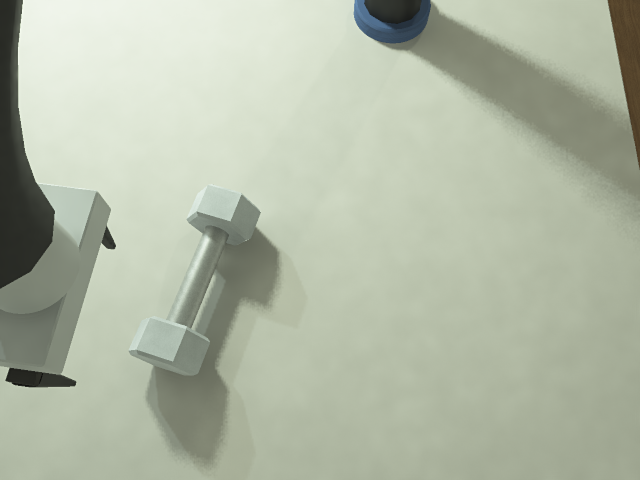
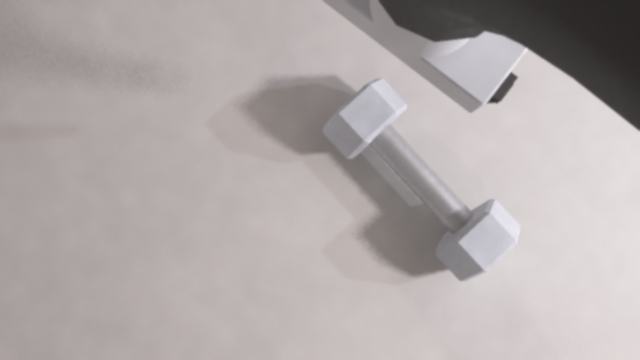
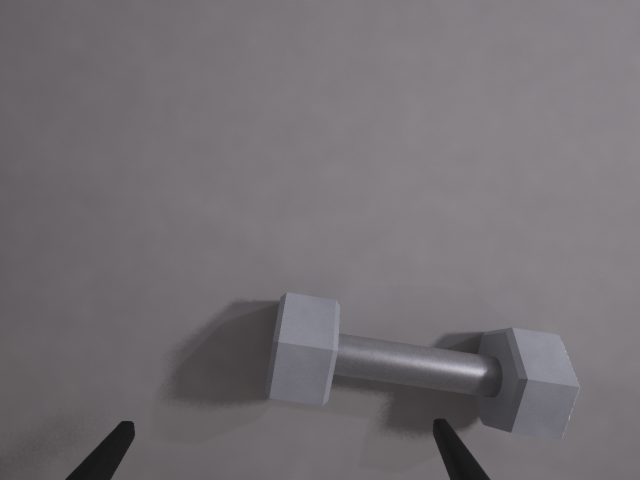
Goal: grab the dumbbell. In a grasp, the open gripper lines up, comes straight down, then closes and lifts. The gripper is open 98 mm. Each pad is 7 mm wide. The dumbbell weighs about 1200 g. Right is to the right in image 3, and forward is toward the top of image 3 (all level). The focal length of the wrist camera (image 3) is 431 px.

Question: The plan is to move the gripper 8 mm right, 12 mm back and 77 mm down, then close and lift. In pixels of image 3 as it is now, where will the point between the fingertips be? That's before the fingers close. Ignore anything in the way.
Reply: (310, 348)

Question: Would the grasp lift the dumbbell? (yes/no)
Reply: no
